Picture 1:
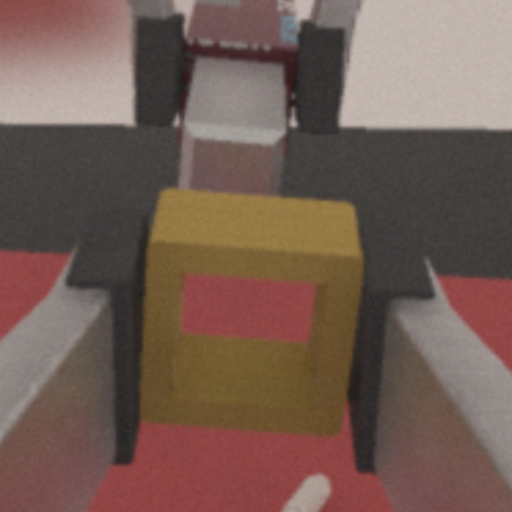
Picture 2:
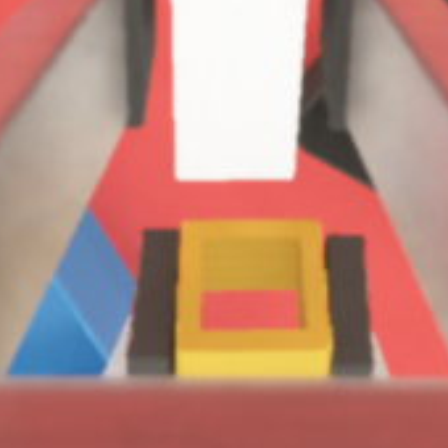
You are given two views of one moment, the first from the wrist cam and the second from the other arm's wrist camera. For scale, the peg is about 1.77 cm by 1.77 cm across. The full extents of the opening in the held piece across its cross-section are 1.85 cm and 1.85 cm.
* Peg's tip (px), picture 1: [230, 178]
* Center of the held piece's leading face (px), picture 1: [250, 281]
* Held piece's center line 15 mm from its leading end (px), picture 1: [248, 336]
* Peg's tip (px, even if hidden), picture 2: [233, 141]
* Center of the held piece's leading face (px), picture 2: [252, 281]
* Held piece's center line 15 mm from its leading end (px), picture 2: [250, 329]
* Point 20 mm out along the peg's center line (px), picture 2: [231, 220]
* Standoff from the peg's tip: 37.6 mm
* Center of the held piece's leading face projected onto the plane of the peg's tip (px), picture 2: [258, 141]
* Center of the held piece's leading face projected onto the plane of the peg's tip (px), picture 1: [253, 179]
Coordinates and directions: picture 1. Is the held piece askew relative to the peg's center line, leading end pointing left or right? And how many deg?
0°
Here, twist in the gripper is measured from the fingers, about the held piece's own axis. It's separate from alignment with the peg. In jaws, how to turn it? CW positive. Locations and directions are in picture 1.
-3°
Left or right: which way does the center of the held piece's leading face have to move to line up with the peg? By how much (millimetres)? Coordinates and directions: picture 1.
Left, 4.0 mm
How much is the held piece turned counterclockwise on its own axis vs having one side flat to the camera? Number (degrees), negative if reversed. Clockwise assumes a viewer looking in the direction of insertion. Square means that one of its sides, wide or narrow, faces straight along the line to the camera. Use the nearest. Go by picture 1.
-3
